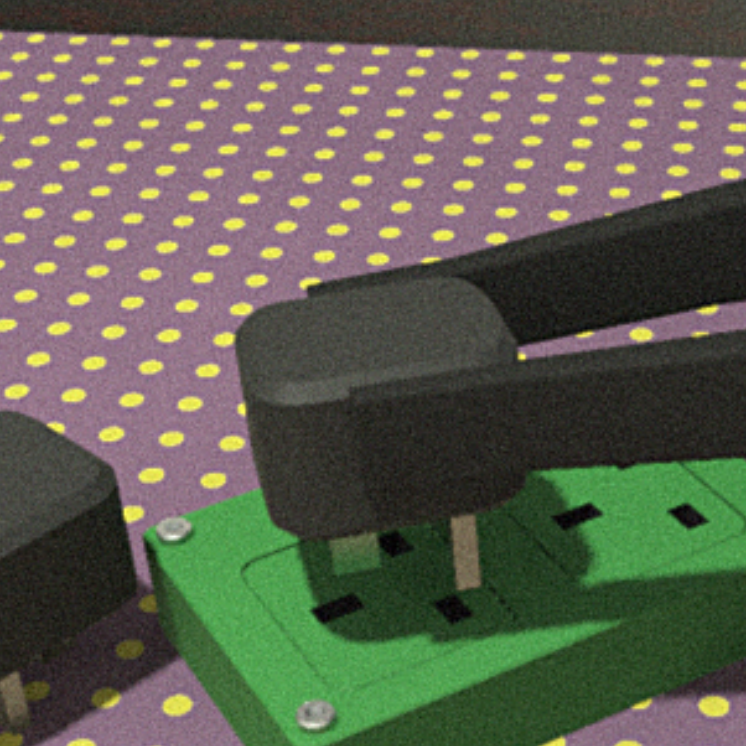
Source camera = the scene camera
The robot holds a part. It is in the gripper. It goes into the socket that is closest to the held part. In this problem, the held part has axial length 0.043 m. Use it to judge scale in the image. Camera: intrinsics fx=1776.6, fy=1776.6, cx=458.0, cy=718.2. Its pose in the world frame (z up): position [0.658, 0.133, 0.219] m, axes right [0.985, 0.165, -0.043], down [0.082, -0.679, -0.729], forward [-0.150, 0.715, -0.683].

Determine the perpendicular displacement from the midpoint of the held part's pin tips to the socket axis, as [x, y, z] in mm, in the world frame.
[-4.1, -2.2, 0.0]
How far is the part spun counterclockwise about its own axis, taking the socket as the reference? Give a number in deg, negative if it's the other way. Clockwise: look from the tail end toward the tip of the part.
-16
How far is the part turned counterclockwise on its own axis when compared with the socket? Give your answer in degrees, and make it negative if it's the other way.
-16
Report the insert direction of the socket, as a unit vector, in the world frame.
[0.00, 0.00, -1.00]
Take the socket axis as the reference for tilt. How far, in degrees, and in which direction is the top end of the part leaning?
2° to the left
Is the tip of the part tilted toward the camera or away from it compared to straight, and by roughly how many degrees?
Toward the camera, 7°
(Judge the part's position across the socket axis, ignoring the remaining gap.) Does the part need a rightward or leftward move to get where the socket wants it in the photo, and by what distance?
Leftward, 4 mm
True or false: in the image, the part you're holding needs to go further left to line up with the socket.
True
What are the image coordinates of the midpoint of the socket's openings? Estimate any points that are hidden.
[375, 593]
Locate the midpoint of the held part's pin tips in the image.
[398, 560]
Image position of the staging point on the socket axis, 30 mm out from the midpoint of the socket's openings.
[361, 452]
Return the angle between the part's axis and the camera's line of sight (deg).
59 degrees
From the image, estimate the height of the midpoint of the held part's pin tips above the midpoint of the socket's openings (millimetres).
6 mm
